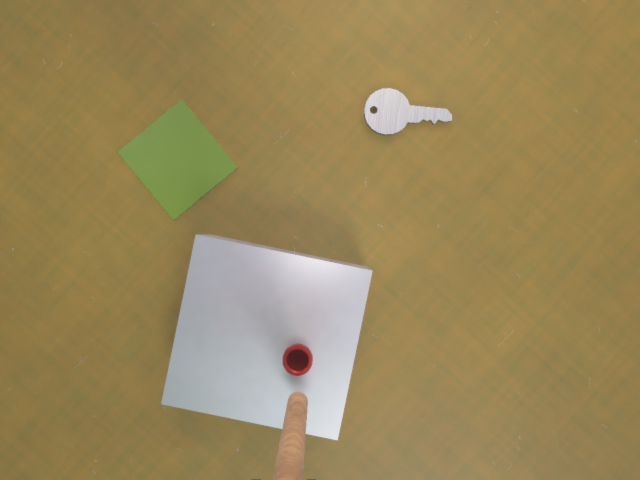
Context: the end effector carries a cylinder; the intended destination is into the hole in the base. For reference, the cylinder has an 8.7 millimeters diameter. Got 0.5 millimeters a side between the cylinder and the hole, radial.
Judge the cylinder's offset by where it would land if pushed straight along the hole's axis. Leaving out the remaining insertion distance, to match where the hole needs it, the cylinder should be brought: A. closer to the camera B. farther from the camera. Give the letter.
A
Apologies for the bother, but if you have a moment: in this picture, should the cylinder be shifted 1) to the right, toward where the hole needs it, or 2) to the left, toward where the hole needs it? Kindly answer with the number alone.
2
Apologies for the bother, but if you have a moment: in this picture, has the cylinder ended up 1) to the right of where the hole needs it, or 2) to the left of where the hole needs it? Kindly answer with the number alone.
1
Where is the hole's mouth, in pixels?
(297, 360)
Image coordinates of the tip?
(297, 401)
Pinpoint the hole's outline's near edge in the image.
(299, 349)
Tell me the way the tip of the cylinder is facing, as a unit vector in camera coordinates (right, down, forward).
[0.00, -0.03, 1.00]
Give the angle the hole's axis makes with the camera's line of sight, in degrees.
19°
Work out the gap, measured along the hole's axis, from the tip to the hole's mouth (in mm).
6 mm
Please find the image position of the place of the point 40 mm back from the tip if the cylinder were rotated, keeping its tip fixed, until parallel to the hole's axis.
(290, 457)
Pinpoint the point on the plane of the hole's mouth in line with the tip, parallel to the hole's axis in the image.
(298, 396)
